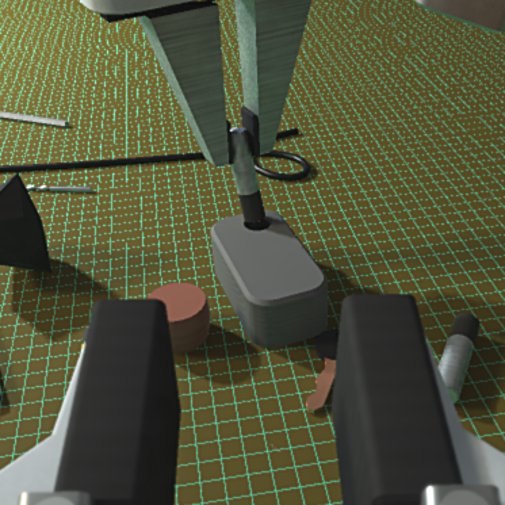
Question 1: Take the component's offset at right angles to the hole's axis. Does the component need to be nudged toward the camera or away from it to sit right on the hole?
Toward it
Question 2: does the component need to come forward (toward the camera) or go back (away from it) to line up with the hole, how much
forward, 2.8 mm
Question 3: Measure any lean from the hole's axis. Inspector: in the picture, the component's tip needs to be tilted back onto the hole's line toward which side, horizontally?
Left
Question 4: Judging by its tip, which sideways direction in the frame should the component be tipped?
Left
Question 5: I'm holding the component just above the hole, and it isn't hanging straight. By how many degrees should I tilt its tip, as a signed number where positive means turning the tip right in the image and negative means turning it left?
-8.6°
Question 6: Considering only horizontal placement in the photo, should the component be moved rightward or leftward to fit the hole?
It should be moved rightward.
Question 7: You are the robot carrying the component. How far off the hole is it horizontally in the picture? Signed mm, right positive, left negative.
-1.2 mm
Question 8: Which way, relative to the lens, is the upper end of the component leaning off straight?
Away from the lens
